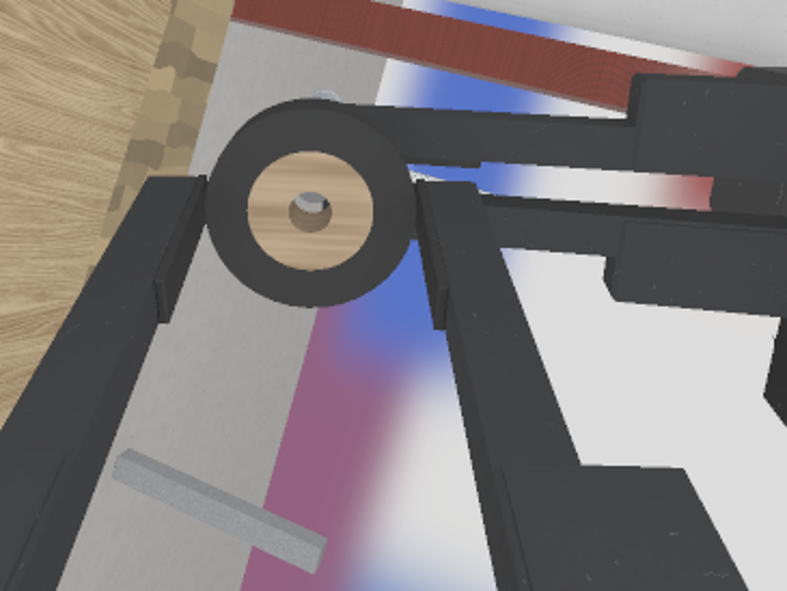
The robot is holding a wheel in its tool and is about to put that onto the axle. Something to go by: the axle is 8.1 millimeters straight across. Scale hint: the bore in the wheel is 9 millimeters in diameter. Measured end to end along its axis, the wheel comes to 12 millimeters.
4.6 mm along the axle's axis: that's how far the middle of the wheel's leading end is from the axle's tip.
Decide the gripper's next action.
It's lined up and straight, so push it straight on.

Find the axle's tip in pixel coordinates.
x=313, y=186

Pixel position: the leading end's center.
x=312, y=193

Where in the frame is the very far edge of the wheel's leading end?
x=300, y=282

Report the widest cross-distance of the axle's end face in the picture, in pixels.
35 px

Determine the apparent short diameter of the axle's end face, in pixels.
33 px

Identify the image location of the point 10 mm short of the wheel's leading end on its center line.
x=310, y=209

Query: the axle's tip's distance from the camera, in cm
15.7 cm

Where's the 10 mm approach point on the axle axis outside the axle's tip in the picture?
x=311, y=201

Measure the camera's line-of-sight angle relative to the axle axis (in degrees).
18 degrees

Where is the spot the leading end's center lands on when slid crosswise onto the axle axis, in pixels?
x=312, y=193

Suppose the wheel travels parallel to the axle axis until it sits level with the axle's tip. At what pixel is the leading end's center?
x=313, y=187
